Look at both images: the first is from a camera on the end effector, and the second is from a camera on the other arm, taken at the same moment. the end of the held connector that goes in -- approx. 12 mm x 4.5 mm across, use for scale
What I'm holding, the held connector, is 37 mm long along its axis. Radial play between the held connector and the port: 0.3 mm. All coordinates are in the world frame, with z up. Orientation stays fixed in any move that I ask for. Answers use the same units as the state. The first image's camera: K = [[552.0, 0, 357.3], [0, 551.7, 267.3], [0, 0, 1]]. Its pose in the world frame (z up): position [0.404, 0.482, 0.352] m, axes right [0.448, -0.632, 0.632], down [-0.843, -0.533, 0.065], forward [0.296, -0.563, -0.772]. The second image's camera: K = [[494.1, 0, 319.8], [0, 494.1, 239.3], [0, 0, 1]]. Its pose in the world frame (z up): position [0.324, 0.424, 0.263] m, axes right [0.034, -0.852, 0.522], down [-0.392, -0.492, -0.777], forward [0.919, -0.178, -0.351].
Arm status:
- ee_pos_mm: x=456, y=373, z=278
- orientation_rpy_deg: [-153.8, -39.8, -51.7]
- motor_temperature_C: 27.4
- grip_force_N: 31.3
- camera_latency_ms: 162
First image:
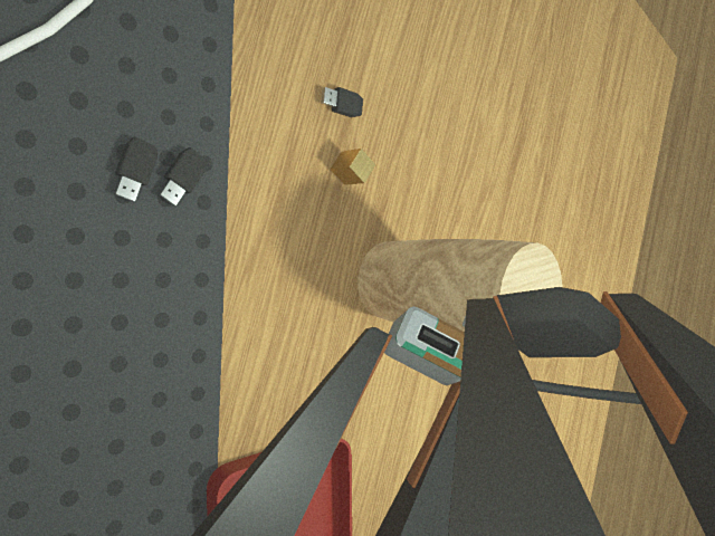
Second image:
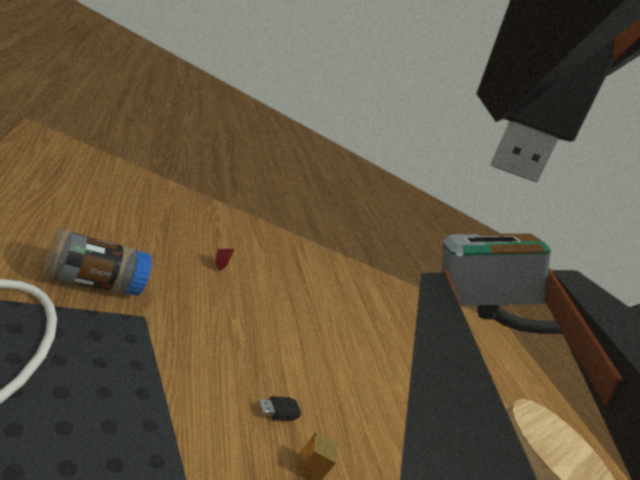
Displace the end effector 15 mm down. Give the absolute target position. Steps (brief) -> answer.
Now at x=456, y=373, z=278
Move by x=0, y=0, z=-15
x: 456 + 0 = 456
y: 373 + 0 = 373
z: 278 - 15 = 263
Answer: x=456, y=373, z=263

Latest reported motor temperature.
27.4 C

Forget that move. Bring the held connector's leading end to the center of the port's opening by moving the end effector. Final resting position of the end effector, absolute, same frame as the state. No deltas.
x=452, y=368, z=261
